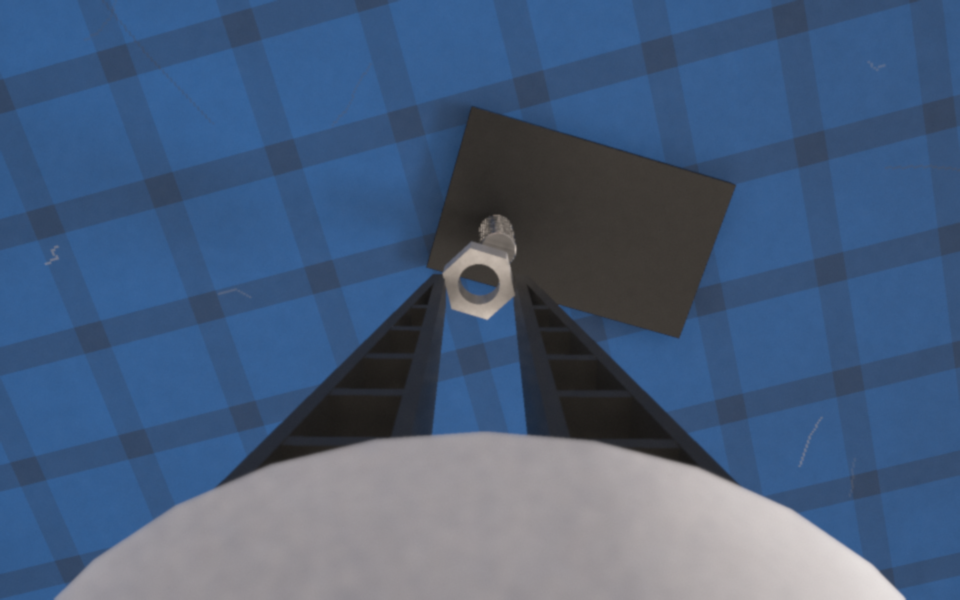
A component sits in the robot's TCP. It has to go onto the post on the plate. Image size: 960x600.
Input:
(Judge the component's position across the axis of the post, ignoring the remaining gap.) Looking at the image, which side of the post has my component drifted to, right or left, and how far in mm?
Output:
Left, 3.8 mm
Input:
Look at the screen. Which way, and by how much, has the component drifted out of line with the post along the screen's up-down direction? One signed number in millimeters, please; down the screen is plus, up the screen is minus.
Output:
+3.6 mm
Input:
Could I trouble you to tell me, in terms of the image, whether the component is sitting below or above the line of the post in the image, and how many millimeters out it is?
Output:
Below, 3.6 mm
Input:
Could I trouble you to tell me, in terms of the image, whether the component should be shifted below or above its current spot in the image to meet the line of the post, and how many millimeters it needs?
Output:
Above, 3.6 mm
